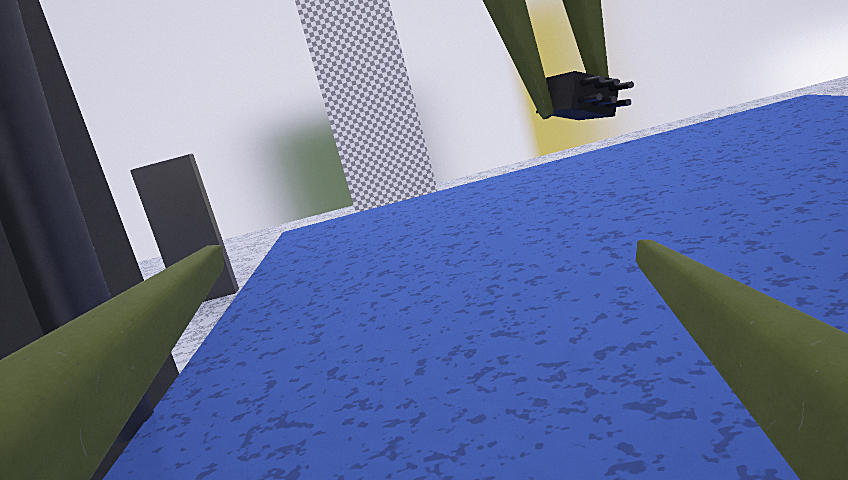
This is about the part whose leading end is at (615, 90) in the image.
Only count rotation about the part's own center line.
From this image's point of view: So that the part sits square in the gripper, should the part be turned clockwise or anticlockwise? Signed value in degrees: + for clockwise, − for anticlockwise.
-18.6
